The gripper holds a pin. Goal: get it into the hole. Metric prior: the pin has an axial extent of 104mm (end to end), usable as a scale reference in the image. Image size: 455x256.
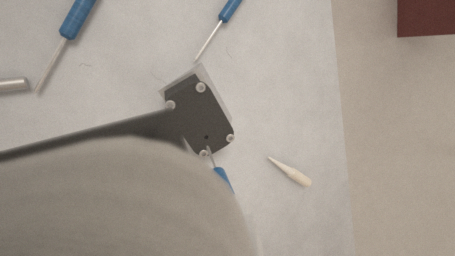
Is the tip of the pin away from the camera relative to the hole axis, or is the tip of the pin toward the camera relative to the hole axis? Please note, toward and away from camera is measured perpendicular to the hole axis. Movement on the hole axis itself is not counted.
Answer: away
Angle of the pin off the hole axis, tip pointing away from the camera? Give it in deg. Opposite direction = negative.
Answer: 5
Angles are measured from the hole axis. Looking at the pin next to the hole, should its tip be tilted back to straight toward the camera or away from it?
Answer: Its tip should be tilted back toward the camera.
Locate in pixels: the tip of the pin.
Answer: [206, 145]
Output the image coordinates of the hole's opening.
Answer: [206, 137]
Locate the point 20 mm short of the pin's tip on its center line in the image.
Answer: [211, 157]
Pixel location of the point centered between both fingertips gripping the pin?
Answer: [228, 212]
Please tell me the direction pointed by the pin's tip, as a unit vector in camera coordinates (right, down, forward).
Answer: [-0.23, -0.32, 0.92]
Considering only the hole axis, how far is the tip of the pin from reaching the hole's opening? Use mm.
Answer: 9.4 mm
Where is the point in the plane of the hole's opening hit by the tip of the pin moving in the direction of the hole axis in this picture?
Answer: [204, 139]
